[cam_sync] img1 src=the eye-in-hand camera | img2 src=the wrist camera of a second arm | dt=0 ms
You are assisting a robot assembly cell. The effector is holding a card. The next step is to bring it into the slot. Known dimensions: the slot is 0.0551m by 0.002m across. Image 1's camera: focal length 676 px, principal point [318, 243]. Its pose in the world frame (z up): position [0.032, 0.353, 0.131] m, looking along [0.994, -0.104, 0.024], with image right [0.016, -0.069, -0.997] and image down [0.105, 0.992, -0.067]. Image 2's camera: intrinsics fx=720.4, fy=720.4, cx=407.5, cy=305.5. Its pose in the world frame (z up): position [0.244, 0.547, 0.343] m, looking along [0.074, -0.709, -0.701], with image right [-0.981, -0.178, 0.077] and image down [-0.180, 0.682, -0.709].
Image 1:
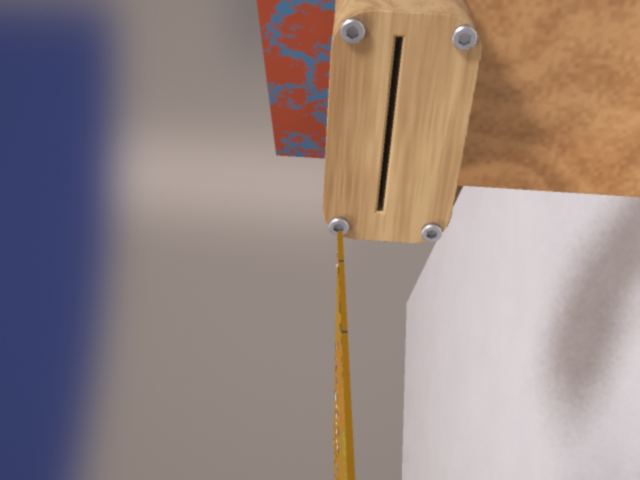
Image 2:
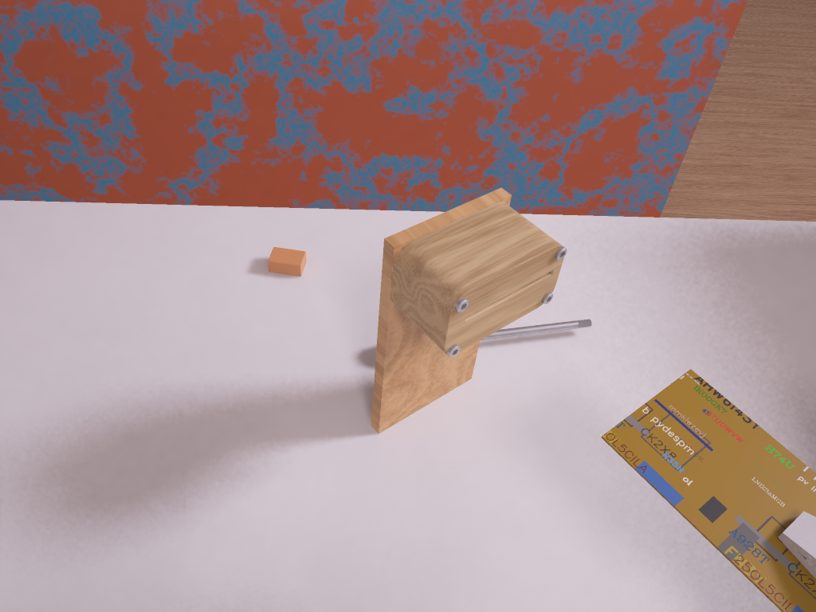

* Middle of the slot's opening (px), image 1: [389, 132]
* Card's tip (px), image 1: [337, 343]
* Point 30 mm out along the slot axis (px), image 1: [392, 184]
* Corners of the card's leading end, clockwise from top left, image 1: [337, 236], [342, 236], [337, 428], [333, 428]
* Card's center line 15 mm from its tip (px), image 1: [339, 401]
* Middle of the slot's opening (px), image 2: [510, 295]
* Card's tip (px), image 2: [647, 401]
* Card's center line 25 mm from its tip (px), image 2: [700, 448]
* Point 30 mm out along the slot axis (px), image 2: [558, 334]
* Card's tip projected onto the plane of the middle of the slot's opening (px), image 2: [503, 282]
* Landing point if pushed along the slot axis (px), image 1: [347, 151]
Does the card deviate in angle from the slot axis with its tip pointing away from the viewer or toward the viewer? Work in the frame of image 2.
Toward
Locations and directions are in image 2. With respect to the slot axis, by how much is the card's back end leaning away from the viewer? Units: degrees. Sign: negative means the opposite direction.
3
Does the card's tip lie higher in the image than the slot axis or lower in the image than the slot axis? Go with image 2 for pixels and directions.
Higher
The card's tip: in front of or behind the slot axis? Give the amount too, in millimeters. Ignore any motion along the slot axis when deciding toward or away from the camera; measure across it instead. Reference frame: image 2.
13.5 mm in front
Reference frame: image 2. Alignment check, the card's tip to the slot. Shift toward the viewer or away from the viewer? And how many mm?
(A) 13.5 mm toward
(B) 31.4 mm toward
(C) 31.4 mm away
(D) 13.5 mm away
D
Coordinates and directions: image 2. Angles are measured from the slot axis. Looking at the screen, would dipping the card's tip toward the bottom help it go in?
Yes
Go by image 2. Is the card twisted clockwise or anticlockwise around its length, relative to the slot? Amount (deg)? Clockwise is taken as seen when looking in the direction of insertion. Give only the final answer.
2° anticlockwise
